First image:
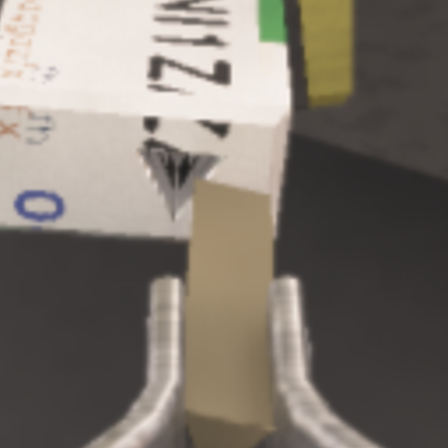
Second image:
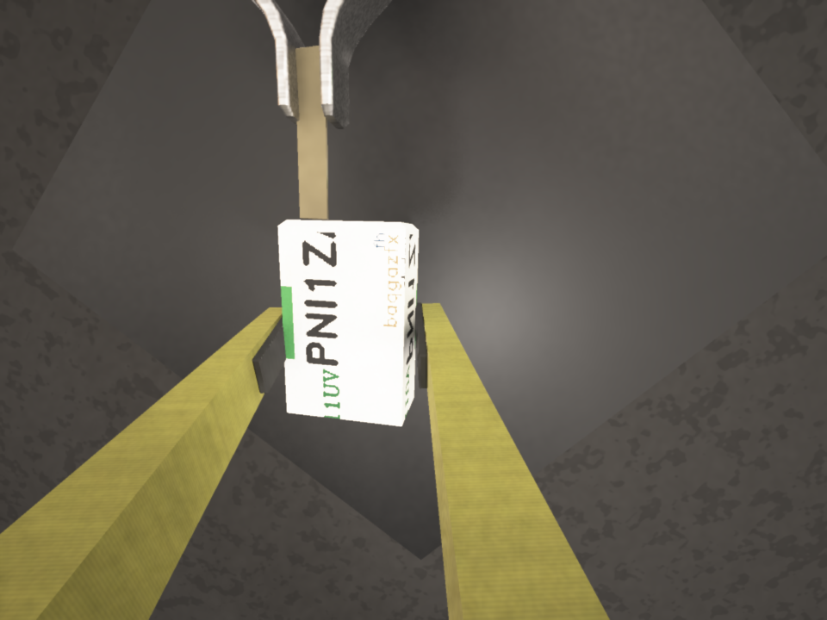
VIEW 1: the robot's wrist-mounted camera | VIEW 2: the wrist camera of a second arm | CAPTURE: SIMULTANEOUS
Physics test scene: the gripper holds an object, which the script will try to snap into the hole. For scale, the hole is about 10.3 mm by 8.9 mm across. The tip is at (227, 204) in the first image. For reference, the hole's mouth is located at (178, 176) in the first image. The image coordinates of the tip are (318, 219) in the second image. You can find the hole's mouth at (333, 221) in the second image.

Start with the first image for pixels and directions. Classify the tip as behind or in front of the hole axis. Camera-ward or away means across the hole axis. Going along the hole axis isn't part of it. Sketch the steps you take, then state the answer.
The first image: tip at (227, 204), hole at (178, 176)
The second image: tip at (318, 219), hole at (333, 221)
Let g be the gap along the axis, d the offset away from the first image's camera, and s the offset to the right in the first image
s ≈ 6.1 mm
In the first image it looks 3.2 mm out along the axis: 0.5 g + 0.86 d - 0.03 s = 3.2
In the second image it looks 0.6 mm out along the axis: 1.0 g - 0.03 d - 0.01 s = 0.6
Solving: g = 0.8 mm, d = 3.5 mm
Final answer: behind
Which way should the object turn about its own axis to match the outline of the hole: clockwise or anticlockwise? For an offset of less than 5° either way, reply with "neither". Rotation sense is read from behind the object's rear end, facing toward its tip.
anticlockwise
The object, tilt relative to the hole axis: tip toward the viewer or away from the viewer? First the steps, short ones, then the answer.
If it were straight, the object would be seen about 31° from end-on
It's seen about 30° from end-on
Its rear end leans 31 - 30 = 1° toward the viewer, so its tip points away from the viewer
Final answer: away
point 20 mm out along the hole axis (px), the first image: (174, 268)
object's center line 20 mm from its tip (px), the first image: (225, 294)
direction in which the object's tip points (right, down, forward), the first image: [0.03, -0.58, 0.81]
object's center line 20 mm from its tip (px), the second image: (317, 149)
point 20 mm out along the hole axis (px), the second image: (332, 150)
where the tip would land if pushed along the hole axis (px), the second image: (318, 221)
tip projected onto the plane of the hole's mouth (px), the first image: (227, 201)
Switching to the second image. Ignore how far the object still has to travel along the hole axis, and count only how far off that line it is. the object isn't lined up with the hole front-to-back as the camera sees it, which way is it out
back, away from the camera
